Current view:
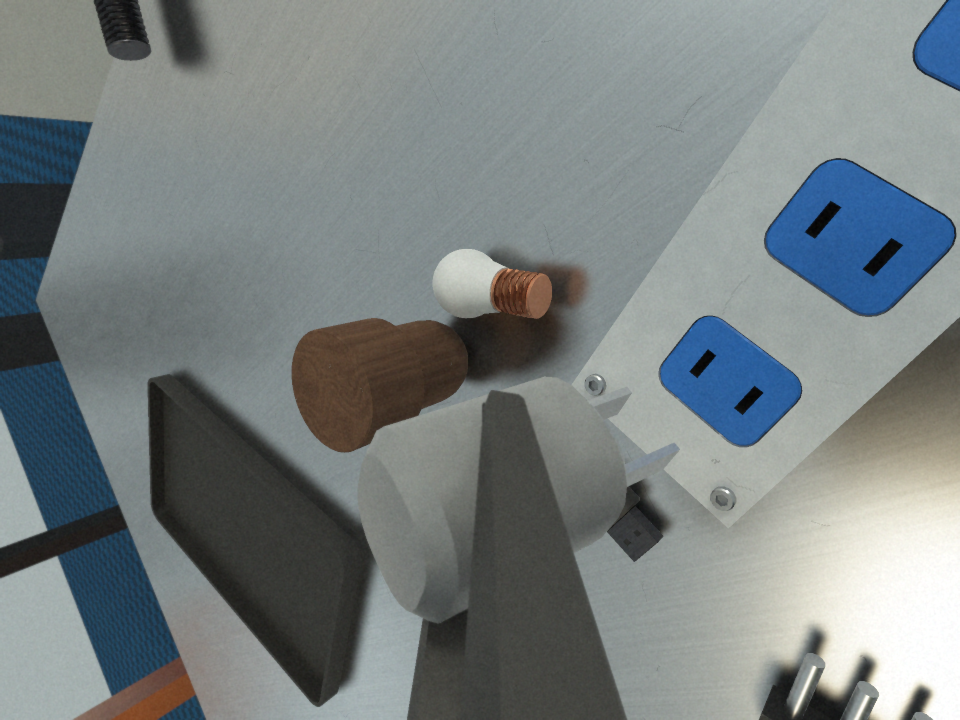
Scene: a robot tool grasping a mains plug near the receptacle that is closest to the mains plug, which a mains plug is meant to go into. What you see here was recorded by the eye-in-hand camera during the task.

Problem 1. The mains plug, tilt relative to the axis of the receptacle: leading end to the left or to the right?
Right
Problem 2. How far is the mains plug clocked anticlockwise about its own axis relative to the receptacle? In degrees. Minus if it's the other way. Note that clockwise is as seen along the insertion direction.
-1
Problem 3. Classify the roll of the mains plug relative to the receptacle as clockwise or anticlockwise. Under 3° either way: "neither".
neither
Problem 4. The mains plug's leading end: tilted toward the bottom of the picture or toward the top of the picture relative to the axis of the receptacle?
Up
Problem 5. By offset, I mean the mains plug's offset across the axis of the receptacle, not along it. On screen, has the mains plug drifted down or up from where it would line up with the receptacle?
Up
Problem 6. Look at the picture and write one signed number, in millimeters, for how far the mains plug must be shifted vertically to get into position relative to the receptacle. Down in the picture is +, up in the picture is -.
+1.8 mm
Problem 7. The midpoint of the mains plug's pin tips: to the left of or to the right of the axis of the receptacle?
Left
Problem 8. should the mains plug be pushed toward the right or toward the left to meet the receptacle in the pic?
toward the right
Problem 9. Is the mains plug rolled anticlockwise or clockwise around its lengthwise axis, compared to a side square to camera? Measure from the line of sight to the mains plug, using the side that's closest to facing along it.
Anticlockwise
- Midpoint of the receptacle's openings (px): (725, 381)
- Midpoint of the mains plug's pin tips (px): (646, 427)
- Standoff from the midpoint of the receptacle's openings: 41.5 mm
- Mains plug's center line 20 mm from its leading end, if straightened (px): (591, 466)
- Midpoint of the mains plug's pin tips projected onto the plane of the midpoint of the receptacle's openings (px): (720, 373)
